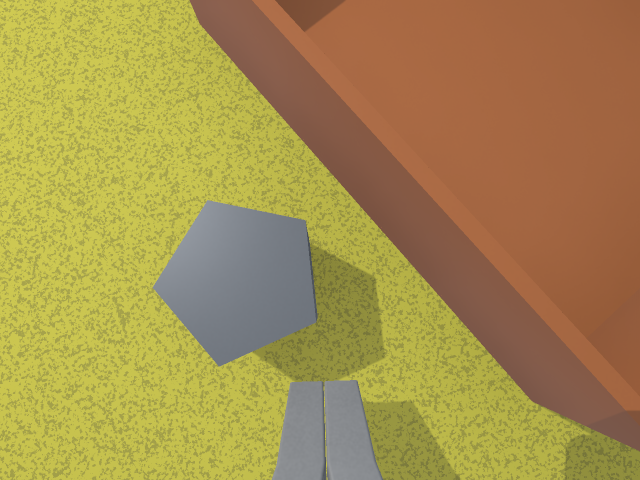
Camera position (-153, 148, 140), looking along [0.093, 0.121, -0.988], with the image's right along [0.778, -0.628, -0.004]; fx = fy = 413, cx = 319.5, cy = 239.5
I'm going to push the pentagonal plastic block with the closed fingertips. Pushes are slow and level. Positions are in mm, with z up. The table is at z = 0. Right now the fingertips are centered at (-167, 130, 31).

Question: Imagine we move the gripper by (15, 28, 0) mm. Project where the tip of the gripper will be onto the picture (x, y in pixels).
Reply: (300, 274)

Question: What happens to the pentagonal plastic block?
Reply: It slides, and turns counterclockwise by about 30° (seen from above).
